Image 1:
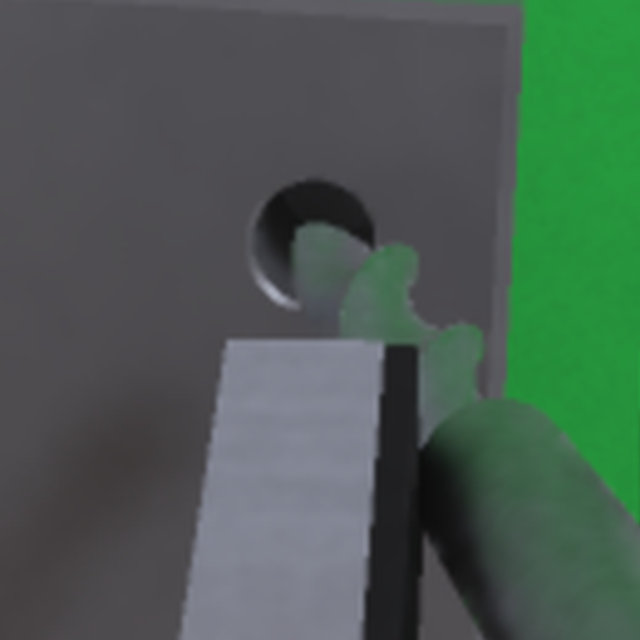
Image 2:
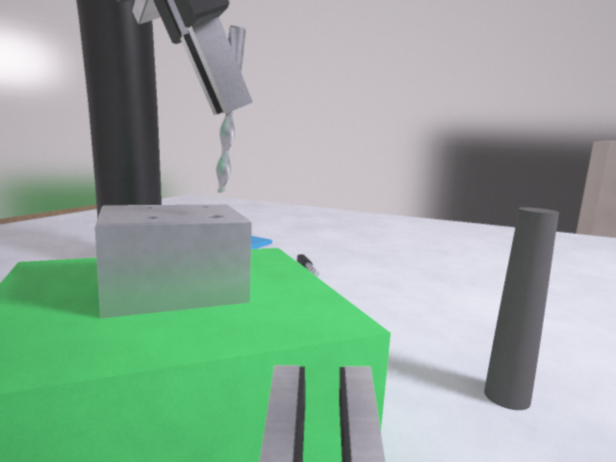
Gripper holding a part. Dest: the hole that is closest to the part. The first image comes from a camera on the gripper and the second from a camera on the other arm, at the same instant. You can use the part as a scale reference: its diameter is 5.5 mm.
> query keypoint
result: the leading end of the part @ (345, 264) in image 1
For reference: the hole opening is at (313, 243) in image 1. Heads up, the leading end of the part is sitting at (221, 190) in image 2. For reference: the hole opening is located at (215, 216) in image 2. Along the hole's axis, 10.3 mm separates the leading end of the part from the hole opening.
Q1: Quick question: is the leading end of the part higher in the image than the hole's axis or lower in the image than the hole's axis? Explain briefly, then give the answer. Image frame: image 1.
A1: Leading end at (345, 264), hole at (313, 243)
Gap along the axis ≈ 10.3 mm
Pushed straight in, it lands at (360, 210)
Its miss has a component of 34.1 px toward the top of the picture
Scale that way ≈ 20.7 px/mm
Offset = 34.1 / 20.7 = 1.6 mm
Answer: higher
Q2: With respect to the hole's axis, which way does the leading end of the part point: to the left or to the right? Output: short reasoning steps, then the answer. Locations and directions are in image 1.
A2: Leading end at (345, 264)
30 mm back along its center line: (482, 465)
If it were straight, that would be at (279, 500)
The difference has a component of 200.9 px to the right
At about 30.11 px/mm, that's 200.9 / 30.11 = 6.7 mm
Its rear end leans asin(6.7 / 30) = 13° that way, so its leading end points to the left
Answer: left
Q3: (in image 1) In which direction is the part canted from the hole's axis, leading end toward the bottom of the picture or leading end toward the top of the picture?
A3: down
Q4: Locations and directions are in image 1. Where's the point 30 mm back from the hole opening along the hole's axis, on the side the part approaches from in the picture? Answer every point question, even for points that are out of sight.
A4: (245, 446)
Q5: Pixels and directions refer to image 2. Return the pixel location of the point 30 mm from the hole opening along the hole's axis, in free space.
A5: (215, 137)
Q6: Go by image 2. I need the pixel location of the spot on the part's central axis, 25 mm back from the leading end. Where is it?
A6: (227, 125)
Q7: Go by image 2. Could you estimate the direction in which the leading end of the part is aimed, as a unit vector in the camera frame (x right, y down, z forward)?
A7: [-0.18, 0.91, 0.38]
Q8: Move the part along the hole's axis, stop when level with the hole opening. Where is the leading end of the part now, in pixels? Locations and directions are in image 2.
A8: (221, 217)
